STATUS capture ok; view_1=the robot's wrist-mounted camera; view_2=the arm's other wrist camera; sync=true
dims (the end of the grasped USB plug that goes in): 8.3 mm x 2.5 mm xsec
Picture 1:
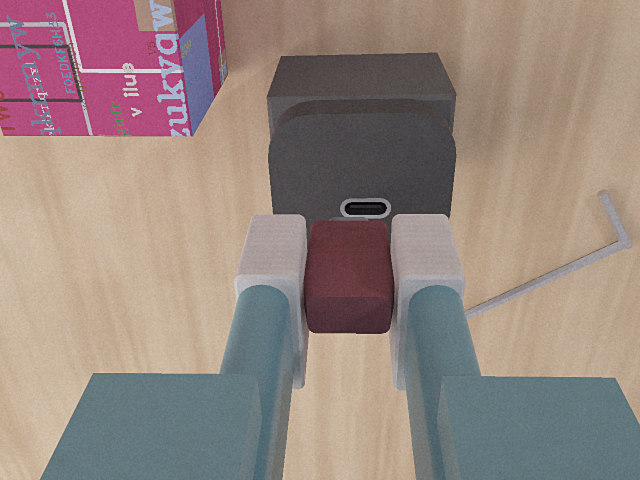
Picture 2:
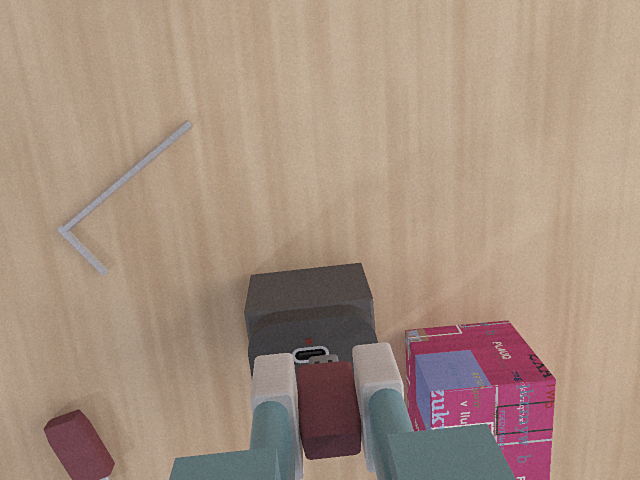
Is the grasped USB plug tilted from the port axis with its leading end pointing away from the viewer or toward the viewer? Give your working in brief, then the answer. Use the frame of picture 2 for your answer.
If it were straight, the grasped USB plug would be seen about 30° from end-on
It's seen about 36° from end-on
Its tail end leans 36 - 30 = 6° away from the viewer, so its leading end points toward the viewer
Answer: toward
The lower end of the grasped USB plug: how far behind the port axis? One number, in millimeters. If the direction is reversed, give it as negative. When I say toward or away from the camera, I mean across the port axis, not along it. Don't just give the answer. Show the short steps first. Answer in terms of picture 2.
Picture 2: leading end at (323, 358), port at (310, 354)
Picture 1: leading end at (348, 222), port at (365, 208)
Let g be the gap along the axis, d the offset away from picture 2's camera, and s the offset to the right in picture 2
s ≈ 3.5 mm
In picture 2 it looks 1.3 mm out along the axis: 0.49 g + 0.87 d - 0.02 s = 1.3
In picture 1 it looks 2.6 mm out along the axis: 0.5 g - 0.87 d - 0.07 s = 2.6
Solving: g = 4.3 mm, d = -0.8 mm
Answer: -0.8
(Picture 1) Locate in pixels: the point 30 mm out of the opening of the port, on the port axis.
(370, 296)
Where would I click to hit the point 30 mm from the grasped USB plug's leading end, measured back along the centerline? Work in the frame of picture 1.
(348, 301)
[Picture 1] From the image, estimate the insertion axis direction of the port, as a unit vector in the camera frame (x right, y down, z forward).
[0.04, -0.55, 0.83]
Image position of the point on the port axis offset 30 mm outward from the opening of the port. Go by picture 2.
(314, 416)
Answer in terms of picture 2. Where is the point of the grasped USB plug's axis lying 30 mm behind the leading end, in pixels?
(331, 433)
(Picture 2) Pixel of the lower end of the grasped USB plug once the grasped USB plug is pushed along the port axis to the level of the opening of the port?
(322, 350)
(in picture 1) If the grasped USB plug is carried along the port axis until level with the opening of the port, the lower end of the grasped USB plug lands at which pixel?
(348, 211)
